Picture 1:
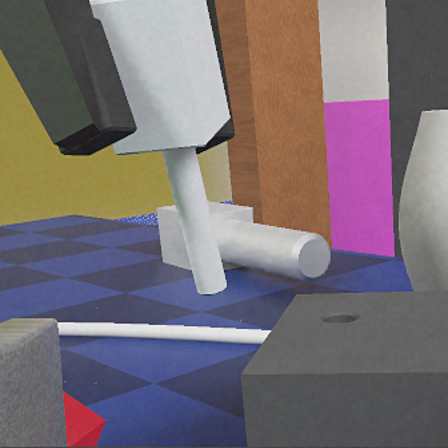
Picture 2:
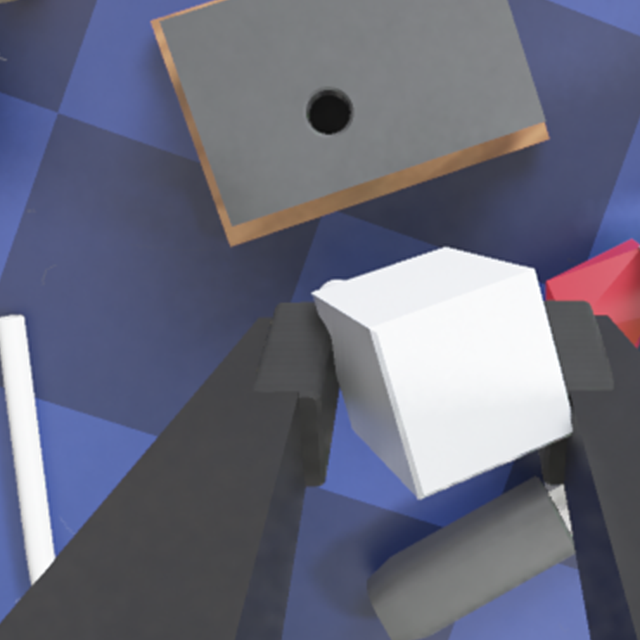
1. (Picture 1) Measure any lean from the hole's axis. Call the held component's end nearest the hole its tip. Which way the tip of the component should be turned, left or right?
It should be turned to the left.
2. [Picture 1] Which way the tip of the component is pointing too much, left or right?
It points too much to the right.
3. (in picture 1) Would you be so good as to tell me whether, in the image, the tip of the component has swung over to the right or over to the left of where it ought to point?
It has swung 6° over to the right.
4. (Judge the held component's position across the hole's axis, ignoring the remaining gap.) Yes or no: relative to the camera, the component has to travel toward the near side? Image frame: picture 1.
Yes
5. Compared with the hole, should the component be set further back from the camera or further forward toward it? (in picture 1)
Further forward
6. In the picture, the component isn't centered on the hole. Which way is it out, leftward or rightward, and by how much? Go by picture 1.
Leftward, 25.8 mm
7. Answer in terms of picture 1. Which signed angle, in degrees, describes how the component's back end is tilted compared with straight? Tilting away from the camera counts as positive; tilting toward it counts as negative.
-12°
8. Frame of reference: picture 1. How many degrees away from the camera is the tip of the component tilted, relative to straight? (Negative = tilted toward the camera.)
12°
